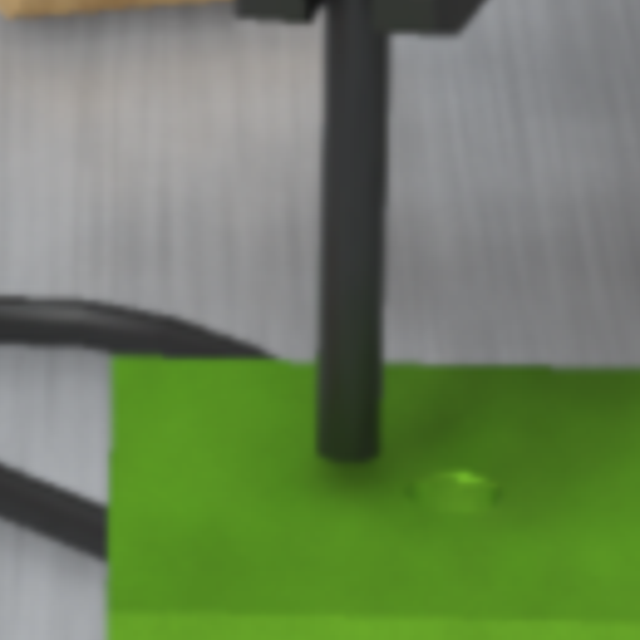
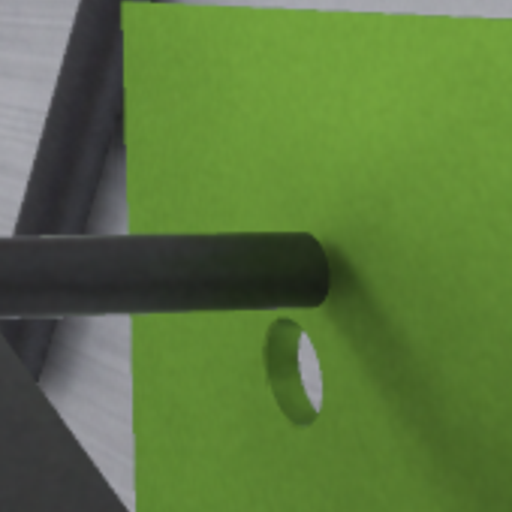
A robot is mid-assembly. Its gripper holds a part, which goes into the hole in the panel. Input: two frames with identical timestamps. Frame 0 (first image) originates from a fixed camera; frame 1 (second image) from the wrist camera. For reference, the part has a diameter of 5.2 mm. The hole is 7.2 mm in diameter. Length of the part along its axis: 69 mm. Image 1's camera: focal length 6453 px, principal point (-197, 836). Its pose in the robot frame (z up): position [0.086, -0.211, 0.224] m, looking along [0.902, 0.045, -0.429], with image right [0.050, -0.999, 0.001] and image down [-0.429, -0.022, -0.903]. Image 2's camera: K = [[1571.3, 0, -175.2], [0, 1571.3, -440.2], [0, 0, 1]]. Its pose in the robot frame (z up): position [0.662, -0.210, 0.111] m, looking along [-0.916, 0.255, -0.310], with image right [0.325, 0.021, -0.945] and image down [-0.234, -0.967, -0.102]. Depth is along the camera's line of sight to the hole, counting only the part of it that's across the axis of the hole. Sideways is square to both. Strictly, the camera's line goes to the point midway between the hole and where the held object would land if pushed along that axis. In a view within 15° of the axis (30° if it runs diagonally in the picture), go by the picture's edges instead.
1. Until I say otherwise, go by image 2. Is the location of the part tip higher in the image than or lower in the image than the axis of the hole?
higher
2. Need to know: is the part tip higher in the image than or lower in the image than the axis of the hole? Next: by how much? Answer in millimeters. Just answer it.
higher, 7 mm
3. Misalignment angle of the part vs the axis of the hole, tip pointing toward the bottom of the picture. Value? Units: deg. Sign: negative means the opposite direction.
1
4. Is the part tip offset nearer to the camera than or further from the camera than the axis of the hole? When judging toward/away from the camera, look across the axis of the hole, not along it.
nearer
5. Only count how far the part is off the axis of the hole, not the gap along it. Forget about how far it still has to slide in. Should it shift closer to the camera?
No
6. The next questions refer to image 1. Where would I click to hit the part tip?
(347, 450)
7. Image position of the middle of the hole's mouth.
(454, 493)
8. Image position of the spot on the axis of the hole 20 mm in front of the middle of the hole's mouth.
(465, 249)
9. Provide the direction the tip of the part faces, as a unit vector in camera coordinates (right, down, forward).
[0.01, 0.90, 0.43]
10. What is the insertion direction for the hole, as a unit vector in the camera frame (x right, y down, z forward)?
[0.00, 0.90, 0.43]
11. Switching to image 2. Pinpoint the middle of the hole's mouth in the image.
(291, 372)
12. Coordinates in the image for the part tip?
(308, 269)
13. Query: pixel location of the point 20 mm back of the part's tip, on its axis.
(66, 275)
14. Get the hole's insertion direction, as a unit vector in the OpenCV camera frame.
[0.95, 0.10, 0.31]
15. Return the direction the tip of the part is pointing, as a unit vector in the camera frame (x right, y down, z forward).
[0.94, 0.12, 0.31]
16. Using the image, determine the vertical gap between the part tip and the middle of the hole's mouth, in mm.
1 mm
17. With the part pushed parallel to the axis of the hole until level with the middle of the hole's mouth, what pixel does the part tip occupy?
(324, 268)
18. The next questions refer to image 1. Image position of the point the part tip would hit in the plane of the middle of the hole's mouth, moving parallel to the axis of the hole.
(347, 467)
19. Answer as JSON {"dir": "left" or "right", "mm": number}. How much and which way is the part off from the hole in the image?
{"dir": "left", "mm": 8}
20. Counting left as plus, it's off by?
8 mm
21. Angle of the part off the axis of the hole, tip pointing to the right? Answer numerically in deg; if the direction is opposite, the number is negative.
1
